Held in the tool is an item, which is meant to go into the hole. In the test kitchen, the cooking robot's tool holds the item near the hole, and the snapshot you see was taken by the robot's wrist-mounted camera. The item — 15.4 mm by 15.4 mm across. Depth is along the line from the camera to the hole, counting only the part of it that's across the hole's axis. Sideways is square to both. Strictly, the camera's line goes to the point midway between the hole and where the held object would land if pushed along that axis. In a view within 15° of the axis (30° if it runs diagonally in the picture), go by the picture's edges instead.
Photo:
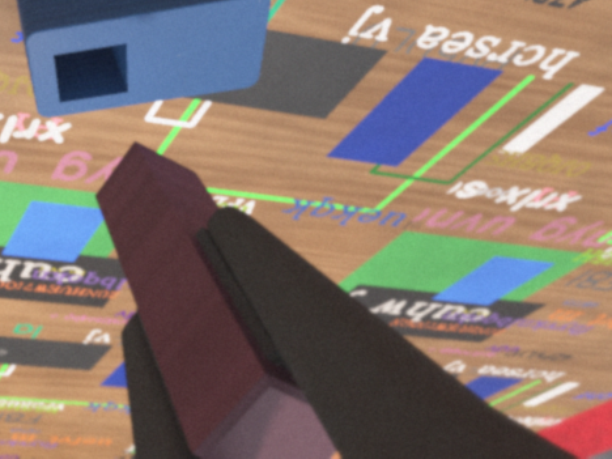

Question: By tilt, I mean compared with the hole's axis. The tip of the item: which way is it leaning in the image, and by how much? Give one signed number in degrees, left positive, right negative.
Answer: 6°
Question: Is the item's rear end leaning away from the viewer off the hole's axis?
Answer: No
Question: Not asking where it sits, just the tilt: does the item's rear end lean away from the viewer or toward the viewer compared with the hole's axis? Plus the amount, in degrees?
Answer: Toward, 20°
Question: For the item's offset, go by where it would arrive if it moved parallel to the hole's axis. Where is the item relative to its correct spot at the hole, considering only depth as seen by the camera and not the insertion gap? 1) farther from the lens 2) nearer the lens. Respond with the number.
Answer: 2
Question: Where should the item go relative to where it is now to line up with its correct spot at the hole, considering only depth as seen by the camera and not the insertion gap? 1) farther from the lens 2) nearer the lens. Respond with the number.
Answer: 1
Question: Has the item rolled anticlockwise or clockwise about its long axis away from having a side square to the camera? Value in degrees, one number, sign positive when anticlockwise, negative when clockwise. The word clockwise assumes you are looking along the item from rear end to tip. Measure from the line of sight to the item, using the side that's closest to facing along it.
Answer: 33
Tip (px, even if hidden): (143, 181)
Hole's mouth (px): (91, 74)
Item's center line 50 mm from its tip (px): (267, 418)
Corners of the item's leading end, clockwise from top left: (134, 143), (188, 171), (151, 218), (99, 192)
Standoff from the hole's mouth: 34.8 mm
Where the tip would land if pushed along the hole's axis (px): (102, 64)
